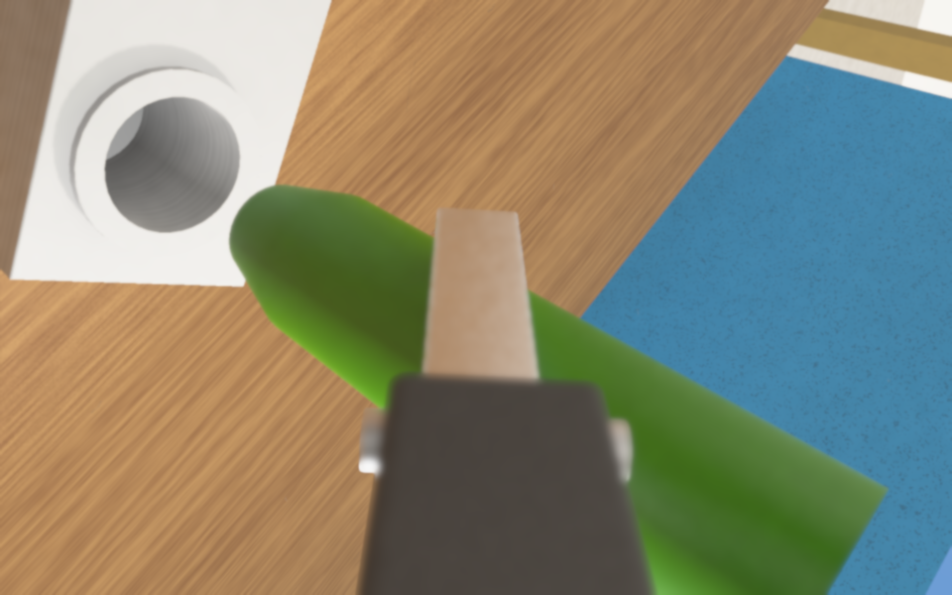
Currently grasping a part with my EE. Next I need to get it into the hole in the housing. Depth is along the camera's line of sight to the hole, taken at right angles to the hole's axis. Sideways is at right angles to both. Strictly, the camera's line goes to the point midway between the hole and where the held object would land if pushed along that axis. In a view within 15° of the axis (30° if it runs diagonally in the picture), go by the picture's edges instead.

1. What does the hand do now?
It's lined up and straight, so push it straight in.
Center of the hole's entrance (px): [177, 167]
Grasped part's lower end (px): [273, 231]
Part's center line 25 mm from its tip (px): [352, 283]
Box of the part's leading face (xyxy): [228, 184, 314, 276]
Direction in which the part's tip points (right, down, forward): [-0.73, -0.43, 0.53]
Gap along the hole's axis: 36.5 mm
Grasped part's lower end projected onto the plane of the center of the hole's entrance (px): [179, 170]
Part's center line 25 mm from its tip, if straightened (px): [353, 283]
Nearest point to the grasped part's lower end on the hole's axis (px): [270, 228]
